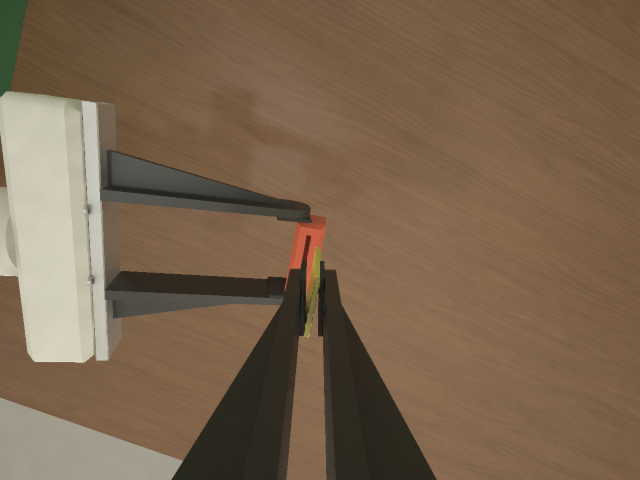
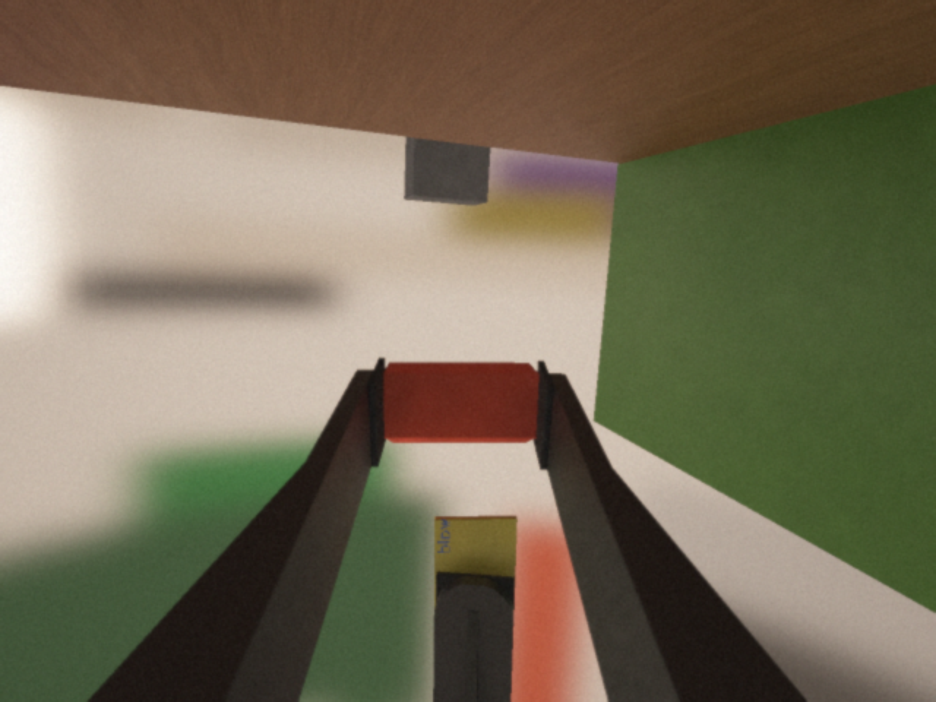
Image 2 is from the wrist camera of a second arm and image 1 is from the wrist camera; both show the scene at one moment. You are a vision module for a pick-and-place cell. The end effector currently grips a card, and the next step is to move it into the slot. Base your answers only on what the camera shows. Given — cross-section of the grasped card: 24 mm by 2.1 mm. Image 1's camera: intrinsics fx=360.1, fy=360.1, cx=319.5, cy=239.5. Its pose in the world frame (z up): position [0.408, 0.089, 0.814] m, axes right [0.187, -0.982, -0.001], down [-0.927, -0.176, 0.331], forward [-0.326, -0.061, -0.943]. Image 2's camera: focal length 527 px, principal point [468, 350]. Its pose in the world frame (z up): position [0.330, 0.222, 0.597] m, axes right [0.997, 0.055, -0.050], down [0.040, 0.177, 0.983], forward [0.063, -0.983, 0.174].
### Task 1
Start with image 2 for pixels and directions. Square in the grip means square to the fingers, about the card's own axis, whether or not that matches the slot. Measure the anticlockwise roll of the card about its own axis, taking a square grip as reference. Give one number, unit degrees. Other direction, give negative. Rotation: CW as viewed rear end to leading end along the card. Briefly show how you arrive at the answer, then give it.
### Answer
Across its leading end, its midline runs from [434, 517] to [516, 516]
Square in the fingers, that would run from [435, 514] to [517, 519]
So it's rolled about 9° clockwise
=> -9

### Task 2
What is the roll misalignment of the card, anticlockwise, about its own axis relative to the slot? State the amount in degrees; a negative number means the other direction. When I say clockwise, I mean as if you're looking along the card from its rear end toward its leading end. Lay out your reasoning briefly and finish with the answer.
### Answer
Across its leading end, its midline runs from [434, 517] to [516, 516]
Matched to the slot, that would run from [434, 517] to [516, 516]
So it's rolled about 0°
=> 0

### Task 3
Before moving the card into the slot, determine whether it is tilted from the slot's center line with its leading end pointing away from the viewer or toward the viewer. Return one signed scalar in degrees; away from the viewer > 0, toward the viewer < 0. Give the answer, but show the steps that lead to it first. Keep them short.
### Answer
Leading end at [475, 517]
10 mm back along its center line: [475, 548]
If it were straight, that would be at [475, 548]
The difference has a component of 0.0 px away from the viewer
At about 1.86 px/mm, that's 0.0 / 1.86 = 0.0 mm
Its rear end leans asin(0.0 / 10) = 0° that way
=> 0

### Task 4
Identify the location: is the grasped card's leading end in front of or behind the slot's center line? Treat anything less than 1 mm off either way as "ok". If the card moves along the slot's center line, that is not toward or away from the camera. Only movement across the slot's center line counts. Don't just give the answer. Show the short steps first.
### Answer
Image 2: leading end at [475, 517], slot at [465, 436]
Image 1: leading end at [313, 272], slot at [304, 258]
Let g be the gap along the axis, d the offset away from image 2's camera, and s the offset to the right in image 2
s ≈ 3.3 mm
In image 2 it looks 23.1 mm out along the axis: 0.94 g - 0.33 d = 23.1
In image 1 it looks 4.2 mm across the axis (right is positive): 1.0 d + 0.01 s = 4.2
Solving: g = 26.0 mm, d = 4.2 mm
=> Behind
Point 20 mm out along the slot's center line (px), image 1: [303, 273]
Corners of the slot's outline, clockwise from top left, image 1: [306, 234], [311, 235], [303, 280], [298, 279]
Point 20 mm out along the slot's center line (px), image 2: [464, 504]
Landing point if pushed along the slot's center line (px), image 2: [477, 432]
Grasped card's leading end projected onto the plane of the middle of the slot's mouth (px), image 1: [313, 252]

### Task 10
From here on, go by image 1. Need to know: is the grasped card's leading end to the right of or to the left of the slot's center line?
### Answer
Right

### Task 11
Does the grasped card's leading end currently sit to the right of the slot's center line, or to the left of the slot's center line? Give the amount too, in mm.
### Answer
Right, 4.3 mm
